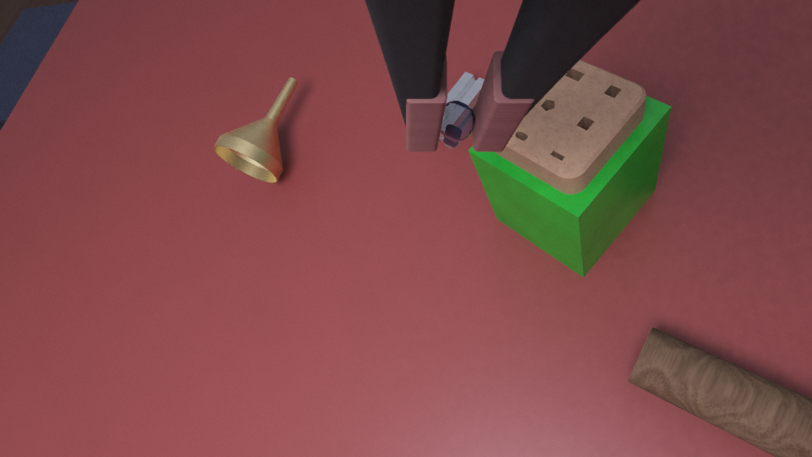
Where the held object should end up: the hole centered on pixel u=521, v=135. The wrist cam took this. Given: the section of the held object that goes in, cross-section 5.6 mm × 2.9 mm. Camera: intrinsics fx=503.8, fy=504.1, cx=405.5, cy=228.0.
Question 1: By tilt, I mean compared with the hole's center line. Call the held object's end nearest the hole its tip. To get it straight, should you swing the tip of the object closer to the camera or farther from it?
closer

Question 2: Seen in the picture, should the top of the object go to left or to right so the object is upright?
left

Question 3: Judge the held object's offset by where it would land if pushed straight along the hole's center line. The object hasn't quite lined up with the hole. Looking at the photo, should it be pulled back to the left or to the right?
It should be pulled back to the right.

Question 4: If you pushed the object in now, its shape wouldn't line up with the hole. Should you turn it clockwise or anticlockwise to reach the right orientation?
Turn it clockwise.

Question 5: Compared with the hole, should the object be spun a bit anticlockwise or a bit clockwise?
clockwise

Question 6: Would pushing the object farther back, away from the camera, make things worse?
No

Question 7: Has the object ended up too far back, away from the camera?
No

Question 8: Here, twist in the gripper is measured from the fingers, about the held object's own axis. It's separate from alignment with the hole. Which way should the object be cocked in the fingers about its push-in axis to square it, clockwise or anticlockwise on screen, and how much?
anticlockwise, 25.7°
